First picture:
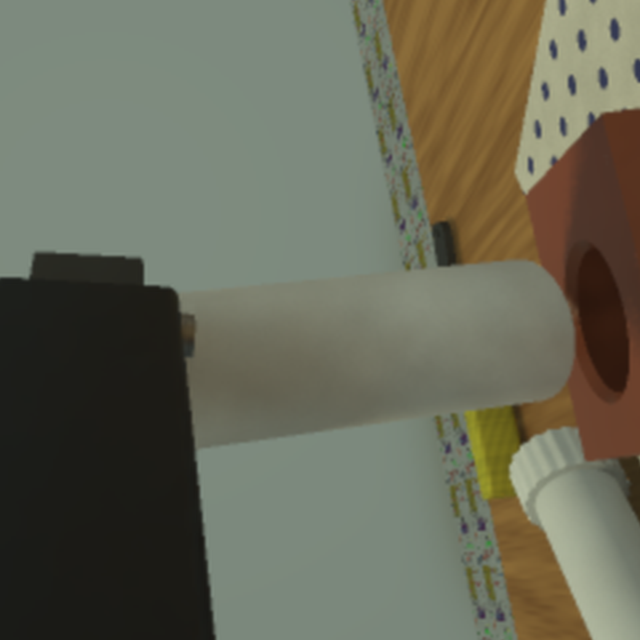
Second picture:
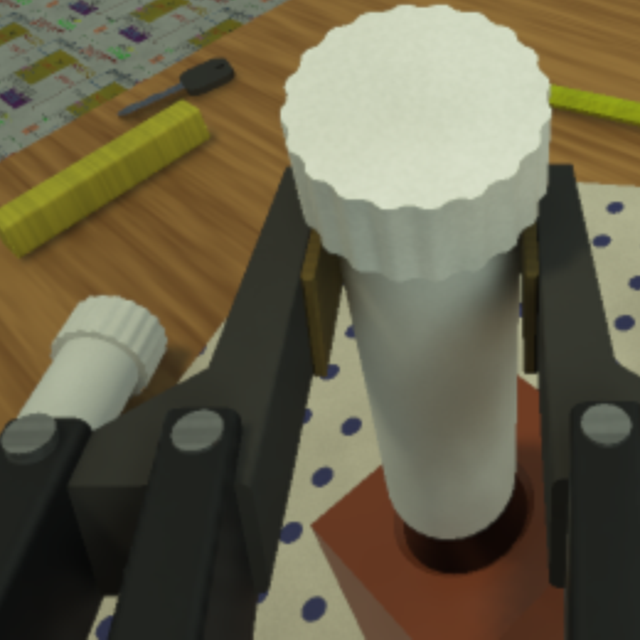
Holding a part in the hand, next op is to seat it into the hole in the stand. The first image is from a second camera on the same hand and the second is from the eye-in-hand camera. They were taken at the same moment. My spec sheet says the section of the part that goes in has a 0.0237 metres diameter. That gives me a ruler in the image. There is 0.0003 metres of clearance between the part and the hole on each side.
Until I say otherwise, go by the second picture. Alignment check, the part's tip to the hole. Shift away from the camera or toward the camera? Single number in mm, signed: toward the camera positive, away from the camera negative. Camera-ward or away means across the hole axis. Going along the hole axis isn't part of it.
0
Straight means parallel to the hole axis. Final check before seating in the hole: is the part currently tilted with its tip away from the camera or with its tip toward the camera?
It is tilted with its tip 19° away from the camera.
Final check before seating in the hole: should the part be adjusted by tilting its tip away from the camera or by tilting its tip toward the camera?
It should be adjusted by tilting its tip 19° toward the camera.
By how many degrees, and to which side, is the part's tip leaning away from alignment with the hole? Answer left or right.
5 degrees, left
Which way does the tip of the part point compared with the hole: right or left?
Left
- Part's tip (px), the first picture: (531, 329)
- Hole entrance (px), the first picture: (594, 321)
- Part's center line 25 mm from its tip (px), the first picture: (400, 344)
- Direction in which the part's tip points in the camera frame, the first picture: [0.96, -0.07, 0.28]
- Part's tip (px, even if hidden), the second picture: (451, 473)
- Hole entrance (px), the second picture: (463, 508)
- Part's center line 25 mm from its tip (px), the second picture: (445, 415)
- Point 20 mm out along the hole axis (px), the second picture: (438, 439)
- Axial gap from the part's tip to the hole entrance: 10 mm
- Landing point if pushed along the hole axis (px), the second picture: (463, 508)
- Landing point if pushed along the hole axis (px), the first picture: (594, 321)
